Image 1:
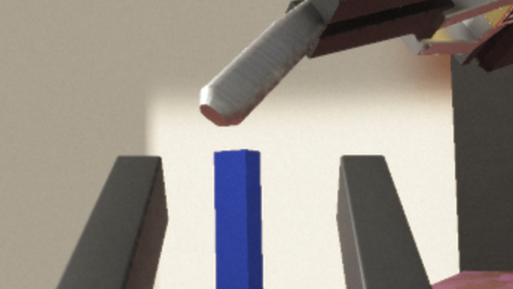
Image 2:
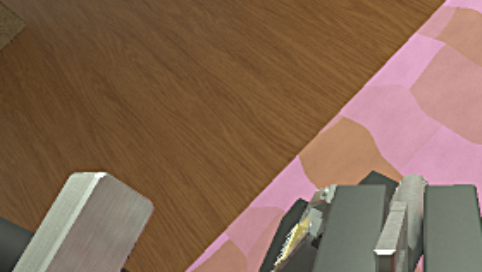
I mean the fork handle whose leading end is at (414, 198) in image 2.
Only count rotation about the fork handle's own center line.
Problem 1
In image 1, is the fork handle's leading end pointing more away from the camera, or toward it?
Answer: Toward
